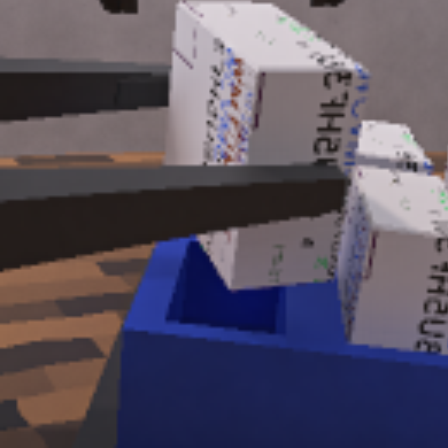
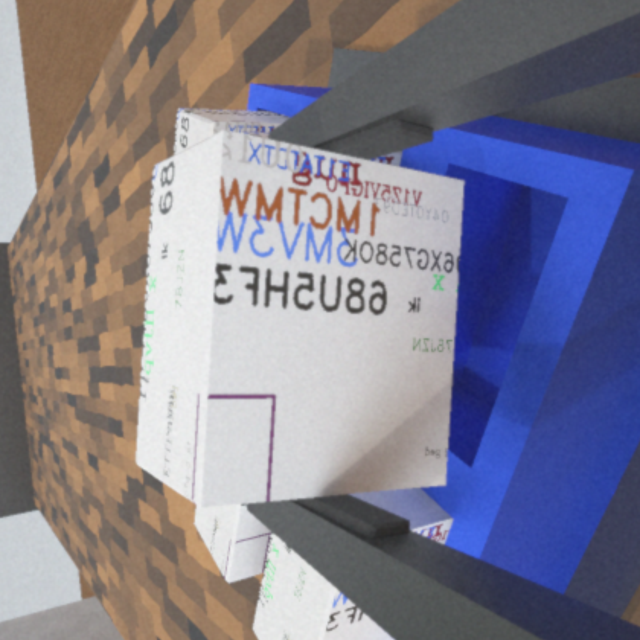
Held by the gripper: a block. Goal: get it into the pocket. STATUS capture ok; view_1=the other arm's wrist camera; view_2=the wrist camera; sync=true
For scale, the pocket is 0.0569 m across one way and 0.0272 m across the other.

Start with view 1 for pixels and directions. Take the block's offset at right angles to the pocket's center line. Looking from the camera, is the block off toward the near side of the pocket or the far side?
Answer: Far side
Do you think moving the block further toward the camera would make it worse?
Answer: No
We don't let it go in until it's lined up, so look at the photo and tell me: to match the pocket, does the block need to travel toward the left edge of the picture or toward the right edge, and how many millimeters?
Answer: Toward the left edge, 1 mm
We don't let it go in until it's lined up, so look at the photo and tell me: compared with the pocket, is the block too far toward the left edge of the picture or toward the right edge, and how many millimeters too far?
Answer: Toward the right edge, 1 mm
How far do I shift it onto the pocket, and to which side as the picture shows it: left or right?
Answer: 1 mm to the left
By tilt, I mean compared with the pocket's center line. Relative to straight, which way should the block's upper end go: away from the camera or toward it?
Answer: Its upper end should go away from the camera.
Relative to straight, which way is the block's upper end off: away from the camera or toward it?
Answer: Its upper end is off toward the camera.
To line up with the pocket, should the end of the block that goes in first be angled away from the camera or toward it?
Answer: toward
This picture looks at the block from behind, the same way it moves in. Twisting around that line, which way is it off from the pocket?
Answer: Counterclockwise.
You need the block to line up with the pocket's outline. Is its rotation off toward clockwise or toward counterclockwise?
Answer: It's off toward counterclockwise.
